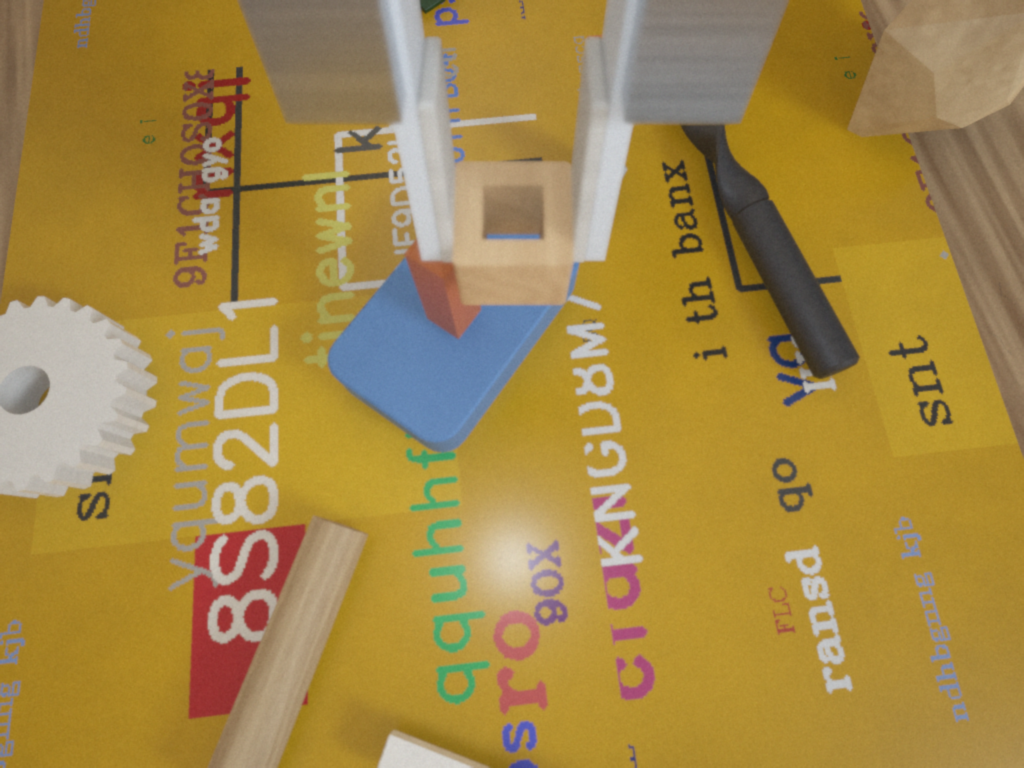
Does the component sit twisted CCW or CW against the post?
It sits twisted 35° CCW.

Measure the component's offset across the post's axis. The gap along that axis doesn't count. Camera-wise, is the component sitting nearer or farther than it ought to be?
nearer

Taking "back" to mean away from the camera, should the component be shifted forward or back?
back

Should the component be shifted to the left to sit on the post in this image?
Yes
